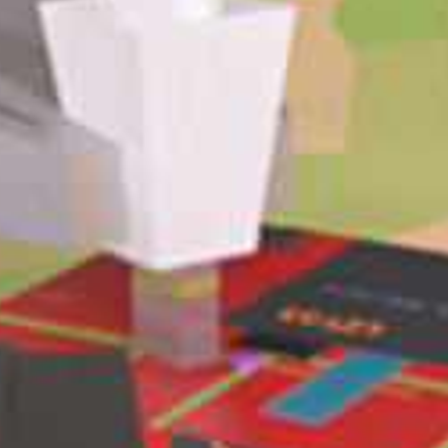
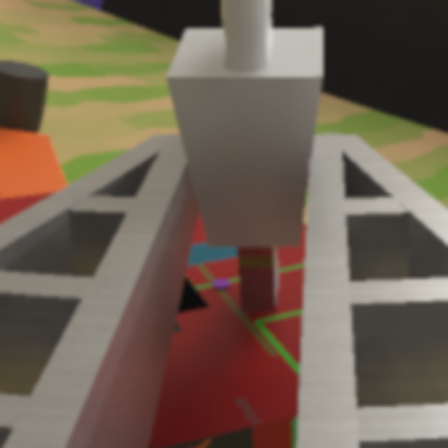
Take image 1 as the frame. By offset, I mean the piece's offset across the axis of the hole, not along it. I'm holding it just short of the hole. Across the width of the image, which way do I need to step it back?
To the right.

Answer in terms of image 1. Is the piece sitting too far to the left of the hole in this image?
Yes

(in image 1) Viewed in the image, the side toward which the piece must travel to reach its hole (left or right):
Right

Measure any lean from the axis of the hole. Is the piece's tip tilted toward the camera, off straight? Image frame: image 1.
Yes.

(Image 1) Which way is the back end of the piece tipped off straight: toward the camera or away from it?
The back end is tipped away from the camera.

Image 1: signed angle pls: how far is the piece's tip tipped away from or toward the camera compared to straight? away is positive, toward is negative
-2°

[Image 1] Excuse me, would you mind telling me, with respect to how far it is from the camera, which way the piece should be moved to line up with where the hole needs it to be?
Farther from the camera

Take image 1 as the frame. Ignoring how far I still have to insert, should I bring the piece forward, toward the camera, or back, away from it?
I should bring it back.

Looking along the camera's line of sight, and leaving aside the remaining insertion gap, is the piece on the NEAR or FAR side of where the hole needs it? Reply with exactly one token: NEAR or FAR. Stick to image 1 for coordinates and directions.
NEAR
